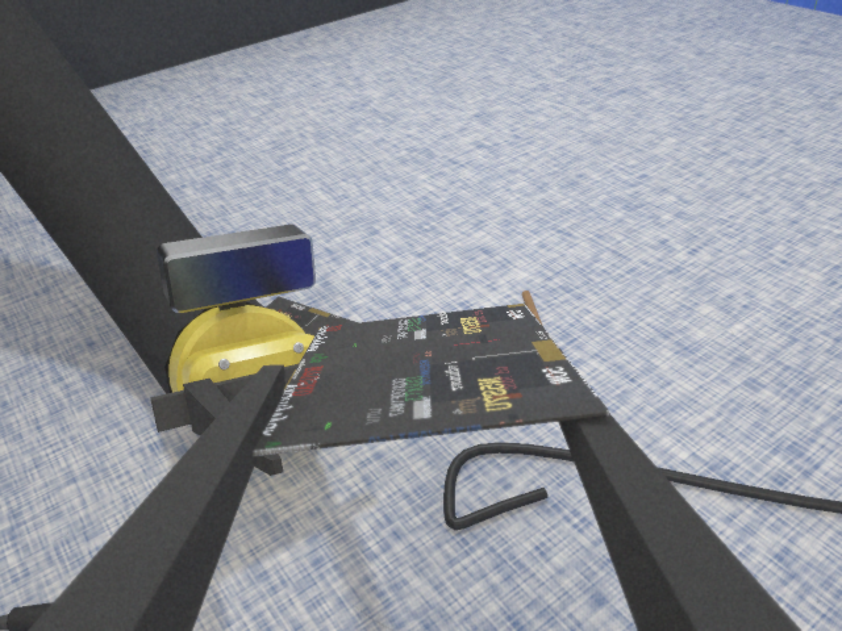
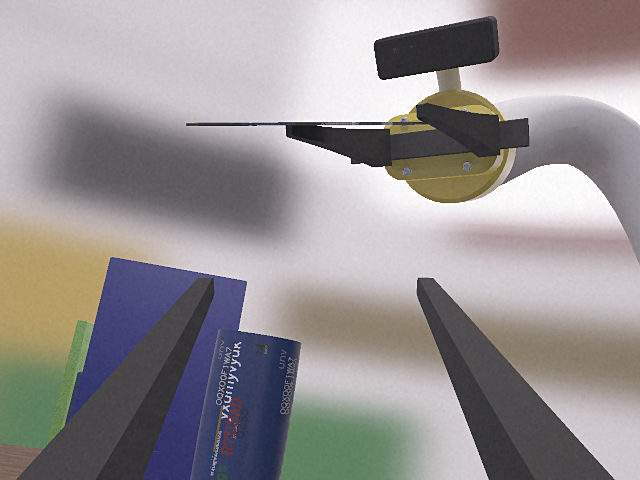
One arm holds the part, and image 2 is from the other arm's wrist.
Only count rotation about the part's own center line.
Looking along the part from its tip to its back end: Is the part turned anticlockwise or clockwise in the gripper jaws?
clockwise

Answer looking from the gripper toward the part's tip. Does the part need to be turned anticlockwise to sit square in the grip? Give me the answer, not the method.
no
